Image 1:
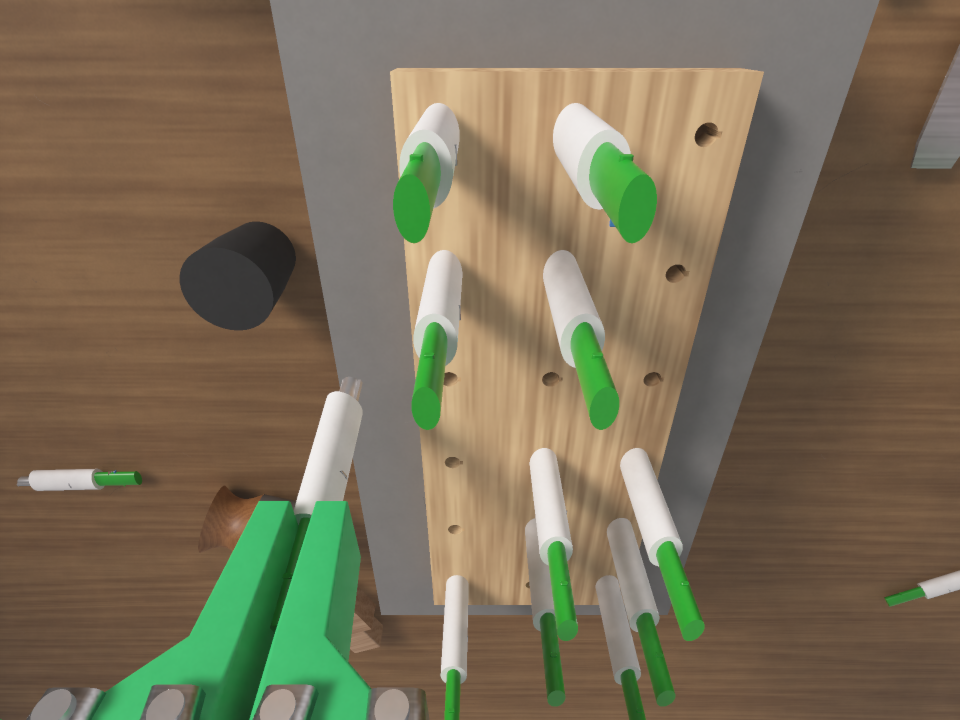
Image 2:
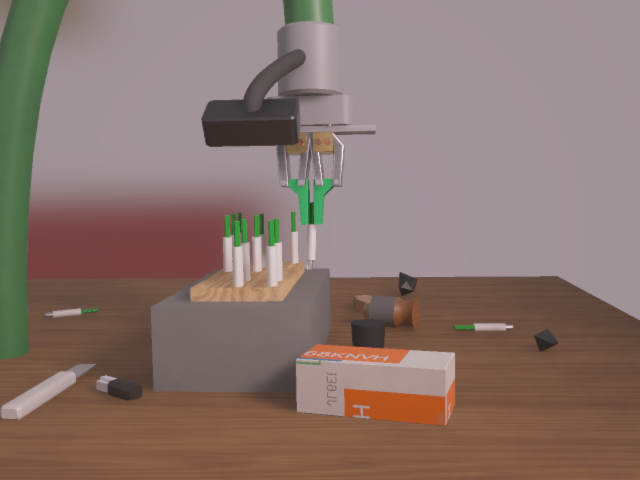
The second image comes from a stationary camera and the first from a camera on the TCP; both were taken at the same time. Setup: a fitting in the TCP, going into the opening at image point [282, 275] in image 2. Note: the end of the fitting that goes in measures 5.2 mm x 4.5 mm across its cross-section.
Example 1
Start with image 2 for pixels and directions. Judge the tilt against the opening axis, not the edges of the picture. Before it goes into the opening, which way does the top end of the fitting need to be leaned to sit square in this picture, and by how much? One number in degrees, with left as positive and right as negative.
3°

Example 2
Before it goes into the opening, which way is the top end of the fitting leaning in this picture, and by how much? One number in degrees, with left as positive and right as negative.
-3°

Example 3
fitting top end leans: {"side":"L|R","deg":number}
{"side":"R","deg":3}

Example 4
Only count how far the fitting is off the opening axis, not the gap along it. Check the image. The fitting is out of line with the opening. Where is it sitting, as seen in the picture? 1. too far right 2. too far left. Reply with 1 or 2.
1

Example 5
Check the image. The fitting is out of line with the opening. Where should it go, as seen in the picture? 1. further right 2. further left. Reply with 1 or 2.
2

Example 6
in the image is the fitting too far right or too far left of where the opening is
too far right

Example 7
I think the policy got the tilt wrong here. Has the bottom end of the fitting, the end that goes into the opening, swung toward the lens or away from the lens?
toward

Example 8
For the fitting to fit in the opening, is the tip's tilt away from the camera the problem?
No

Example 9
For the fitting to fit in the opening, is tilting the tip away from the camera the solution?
Yes

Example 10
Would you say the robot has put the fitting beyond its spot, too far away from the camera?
No

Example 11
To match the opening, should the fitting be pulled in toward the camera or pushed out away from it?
Pushed out
